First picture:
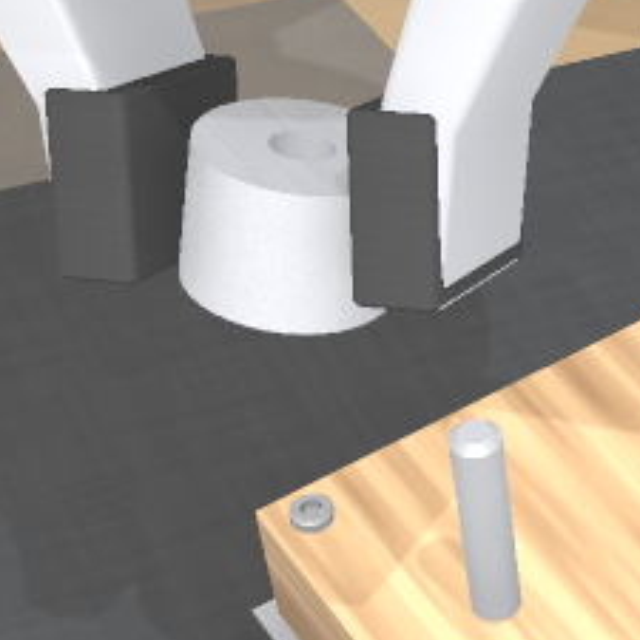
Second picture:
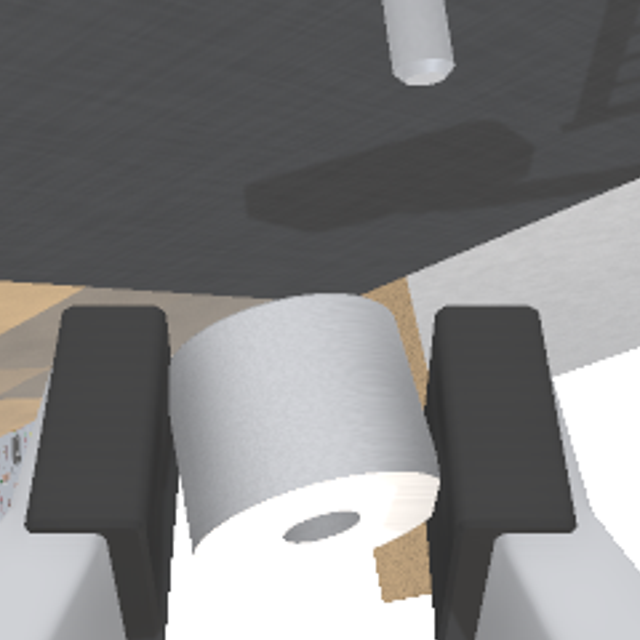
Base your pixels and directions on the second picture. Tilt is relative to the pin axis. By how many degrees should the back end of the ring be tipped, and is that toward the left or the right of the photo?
9°, toward the left.
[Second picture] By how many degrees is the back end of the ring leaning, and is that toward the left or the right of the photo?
9°, toward the right.
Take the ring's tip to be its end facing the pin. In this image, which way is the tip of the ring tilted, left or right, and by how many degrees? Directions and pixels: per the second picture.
Left, 9 degrees
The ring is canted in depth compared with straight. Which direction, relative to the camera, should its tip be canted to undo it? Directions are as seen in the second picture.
Toward the camera
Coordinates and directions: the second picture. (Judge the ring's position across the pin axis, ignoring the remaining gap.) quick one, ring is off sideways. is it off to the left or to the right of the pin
to the left
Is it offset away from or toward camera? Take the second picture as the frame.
Away
